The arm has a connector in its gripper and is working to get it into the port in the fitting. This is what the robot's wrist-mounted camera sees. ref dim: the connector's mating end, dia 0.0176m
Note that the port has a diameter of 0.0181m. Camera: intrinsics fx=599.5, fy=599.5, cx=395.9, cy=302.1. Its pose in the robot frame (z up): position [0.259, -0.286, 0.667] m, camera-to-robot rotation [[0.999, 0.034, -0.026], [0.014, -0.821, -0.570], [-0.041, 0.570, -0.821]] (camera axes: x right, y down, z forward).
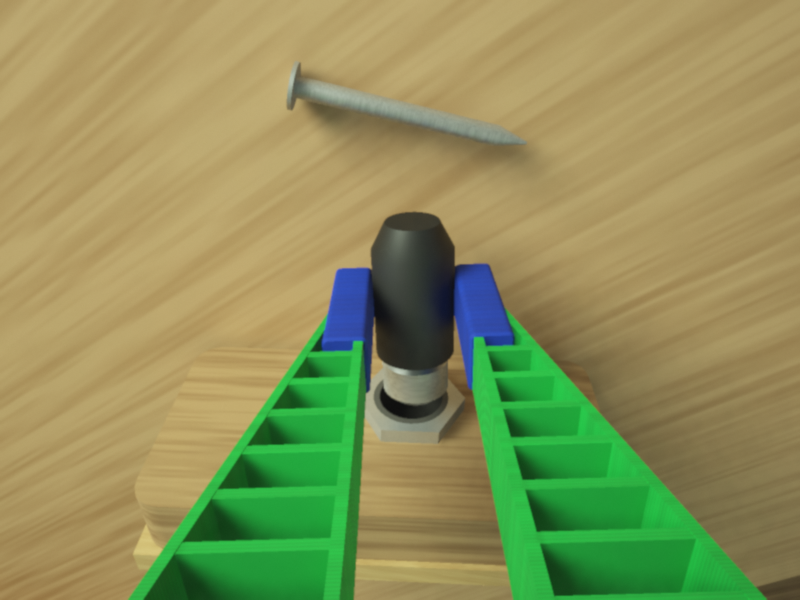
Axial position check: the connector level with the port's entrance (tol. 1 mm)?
No
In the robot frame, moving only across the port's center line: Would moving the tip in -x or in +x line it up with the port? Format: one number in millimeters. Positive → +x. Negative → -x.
-1
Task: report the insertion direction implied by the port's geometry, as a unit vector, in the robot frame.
[0.00, -1.00, 0.00]
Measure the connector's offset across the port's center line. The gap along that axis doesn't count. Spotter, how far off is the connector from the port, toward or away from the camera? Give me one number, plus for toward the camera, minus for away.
+4 mm
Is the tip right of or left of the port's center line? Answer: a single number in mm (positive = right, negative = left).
1
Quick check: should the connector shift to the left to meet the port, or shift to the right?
It should shift to the left.
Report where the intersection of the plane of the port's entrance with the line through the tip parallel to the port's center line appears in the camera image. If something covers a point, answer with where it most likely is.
[415, 406]
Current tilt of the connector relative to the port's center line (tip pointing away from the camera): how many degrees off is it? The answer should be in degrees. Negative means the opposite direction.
-7
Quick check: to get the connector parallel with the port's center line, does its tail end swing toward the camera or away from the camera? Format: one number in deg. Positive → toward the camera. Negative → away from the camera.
7
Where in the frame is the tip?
[416, 391]
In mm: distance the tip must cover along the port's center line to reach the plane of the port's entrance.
6 mm
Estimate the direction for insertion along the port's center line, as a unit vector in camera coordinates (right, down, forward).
[-0.01, 0.82, 0.57]
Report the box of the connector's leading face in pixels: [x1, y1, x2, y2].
[394, 378, 438, 405]
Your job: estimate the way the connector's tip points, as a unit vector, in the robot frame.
[0.05, -0.99, 0.12]
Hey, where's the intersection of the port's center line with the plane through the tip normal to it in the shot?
[411, 381]
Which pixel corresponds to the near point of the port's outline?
[409, 419]
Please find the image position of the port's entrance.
[410, 396]
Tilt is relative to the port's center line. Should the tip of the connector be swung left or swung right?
It should be swung left.
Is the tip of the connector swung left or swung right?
It's swung right.
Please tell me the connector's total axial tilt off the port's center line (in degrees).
8 degrees
